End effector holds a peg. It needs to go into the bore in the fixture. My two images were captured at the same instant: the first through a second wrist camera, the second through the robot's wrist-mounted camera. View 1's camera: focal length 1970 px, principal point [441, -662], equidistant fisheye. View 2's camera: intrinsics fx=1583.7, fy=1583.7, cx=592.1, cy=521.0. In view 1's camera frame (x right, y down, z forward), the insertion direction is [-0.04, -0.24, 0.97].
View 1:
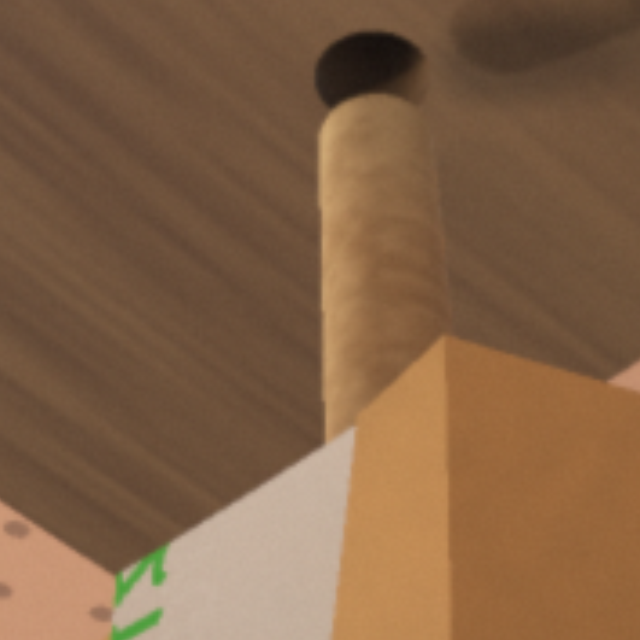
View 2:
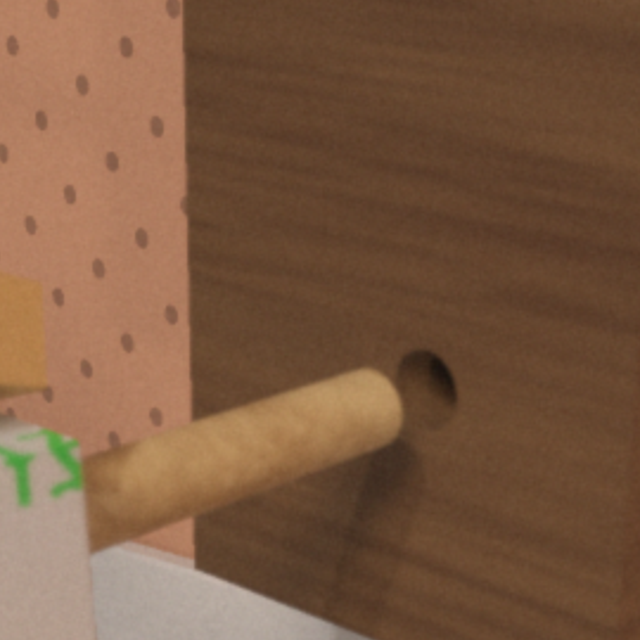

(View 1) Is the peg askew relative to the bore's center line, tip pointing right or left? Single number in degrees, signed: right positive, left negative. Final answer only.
-1
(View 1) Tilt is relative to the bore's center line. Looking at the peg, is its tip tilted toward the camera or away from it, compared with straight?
away
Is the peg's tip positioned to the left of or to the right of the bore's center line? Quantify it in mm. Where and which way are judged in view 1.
0 mm
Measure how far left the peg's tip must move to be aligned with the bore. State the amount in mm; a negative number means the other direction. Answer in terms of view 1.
0
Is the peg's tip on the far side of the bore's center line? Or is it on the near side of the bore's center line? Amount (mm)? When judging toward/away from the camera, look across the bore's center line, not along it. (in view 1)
0 mm
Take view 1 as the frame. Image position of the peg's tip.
[376, 140]
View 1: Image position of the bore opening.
[372, 78]
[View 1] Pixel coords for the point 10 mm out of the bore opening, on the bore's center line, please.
[374, 186]
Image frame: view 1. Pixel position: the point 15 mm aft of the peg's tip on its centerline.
[387, 313]
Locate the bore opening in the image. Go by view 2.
[425, 390]
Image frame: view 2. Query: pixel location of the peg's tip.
[371, 407]
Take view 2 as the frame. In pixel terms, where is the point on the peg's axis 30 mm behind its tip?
[44, 520]
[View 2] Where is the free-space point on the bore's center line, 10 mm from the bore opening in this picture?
[336, 413]
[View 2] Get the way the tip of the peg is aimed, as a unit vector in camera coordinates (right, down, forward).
[0.58, -0.29, 0.76]
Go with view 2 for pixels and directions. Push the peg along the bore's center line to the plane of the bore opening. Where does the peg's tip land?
[426, 393]
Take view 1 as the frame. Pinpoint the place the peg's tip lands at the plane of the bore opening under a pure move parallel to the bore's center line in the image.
[375, 74]
